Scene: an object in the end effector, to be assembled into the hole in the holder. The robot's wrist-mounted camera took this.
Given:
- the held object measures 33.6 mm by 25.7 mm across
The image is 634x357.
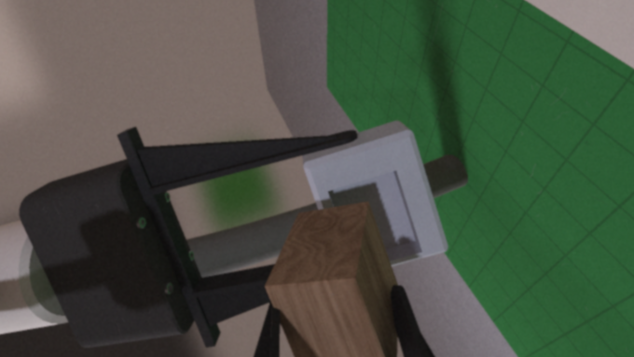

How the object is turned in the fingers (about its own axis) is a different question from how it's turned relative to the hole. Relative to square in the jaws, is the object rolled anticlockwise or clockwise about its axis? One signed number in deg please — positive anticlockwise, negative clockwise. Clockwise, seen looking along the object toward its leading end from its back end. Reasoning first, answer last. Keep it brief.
Across its leading end, its midline runs from (315, 252) to (382, 244)
Square in the fingers, that would run from (314, 239) to (383, 258)
So it's rolled about 26° anticlockwise
So: 26
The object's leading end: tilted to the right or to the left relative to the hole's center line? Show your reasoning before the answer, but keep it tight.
Leading end at (348, 248)
30 mm back along its center line: (333, 314)
If it were straight, that would be at (363, 307)
The difference has a component of 30.9 px to the left
At about 3.55 px/mm, that's 30.9 / 3.55 = 8.7 mm
Its back end leans asin(8.7 / 30) = 17° that way, so its leading end points to the right
So: right
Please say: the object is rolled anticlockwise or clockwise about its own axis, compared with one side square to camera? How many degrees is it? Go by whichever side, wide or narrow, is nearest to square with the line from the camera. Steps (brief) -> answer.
Across its leading end, its midline runs from (315, 252) to (382, 244)
Square to the camera, that would run from (314, 237) to (383, 259)
So it's rolled about 29° anticlockwise
So: anticlockwise, 29°
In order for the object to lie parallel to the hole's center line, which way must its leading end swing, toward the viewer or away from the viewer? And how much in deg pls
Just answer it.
away, 1°
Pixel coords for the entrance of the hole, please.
(375, 221)
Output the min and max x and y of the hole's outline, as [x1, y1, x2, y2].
[327, 170, 422, 270]
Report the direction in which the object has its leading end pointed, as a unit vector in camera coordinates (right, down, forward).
[0.32, -0.27, 0.91]
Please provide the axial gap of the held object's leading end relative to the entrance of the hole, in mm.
13.7 mm
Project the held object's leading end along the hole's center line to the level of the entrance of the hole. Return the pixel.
(342, 228)
